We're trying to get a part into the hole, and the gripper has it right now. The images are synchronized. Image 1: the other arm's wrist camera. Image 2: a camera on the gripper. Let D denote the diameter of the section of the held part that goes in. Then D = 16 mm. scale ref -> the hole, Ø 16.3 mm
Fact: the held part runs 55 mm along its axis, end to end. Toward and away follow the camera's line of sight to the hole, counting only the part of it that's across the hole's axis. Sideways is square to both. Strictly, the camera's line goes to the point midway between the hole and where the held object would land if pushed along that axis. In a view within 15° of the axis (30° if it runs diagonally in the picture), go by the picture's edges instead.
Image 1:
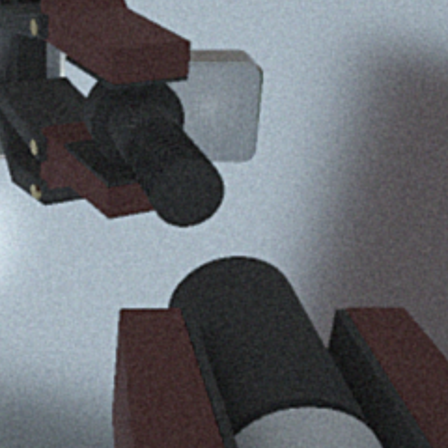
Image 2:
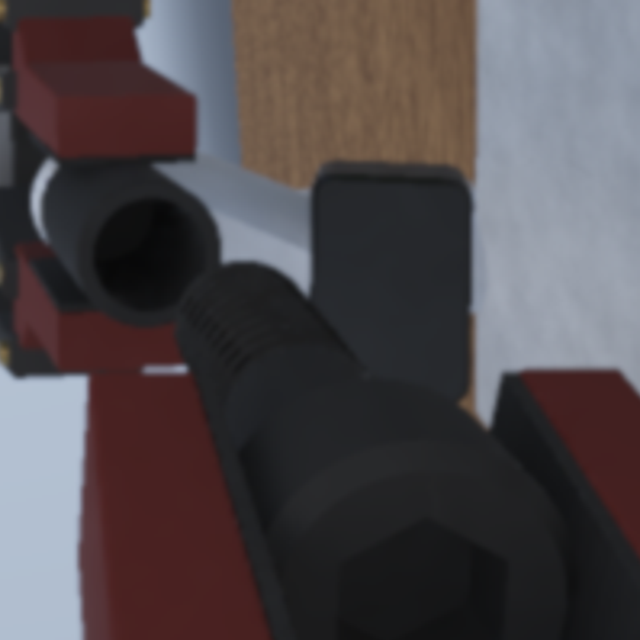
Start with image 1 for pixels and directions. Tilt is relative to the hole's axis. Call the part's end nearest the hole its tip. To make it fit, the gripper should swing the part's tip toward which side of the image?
Left
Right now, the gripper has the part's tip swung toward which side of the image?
Right
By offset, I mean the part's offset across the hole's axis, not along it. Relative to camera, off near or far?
Near
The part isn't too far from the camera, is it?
No, it isn't.
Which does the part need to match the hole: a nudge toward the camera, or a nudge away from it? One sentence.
It needs a nudge away from the camera.
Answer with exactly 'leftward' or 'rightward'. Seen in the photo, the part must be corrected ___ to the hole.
leftward
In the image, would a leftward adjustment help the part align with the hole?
Yes
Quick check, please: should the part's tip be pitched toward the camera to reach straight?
No
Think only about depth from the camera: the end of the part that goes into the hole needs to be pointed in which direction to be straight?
Away from the camera
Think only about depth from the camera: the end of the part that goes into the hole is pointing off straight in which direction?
Toward the camera
